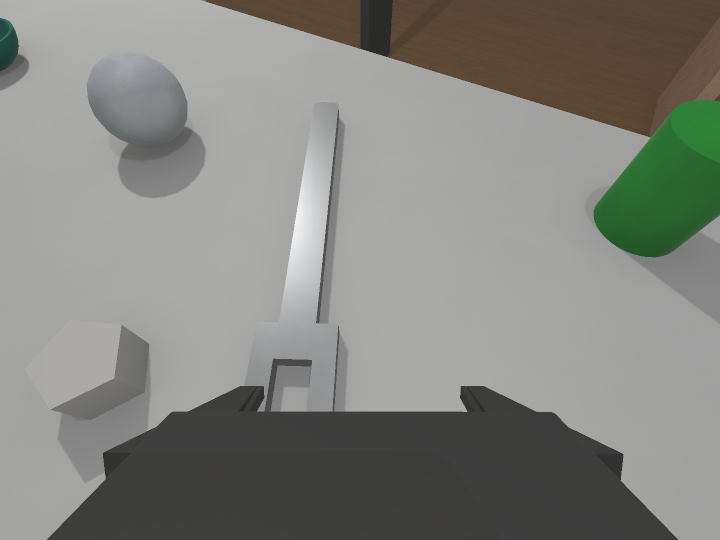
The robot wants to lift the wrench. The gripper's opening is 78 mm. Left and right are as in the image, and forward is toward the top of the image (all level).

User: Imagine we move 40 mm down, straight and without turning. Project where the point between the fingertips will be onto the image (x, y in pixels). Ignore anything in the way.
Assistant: [362, 410]

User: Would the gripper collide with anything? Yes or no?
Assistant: No
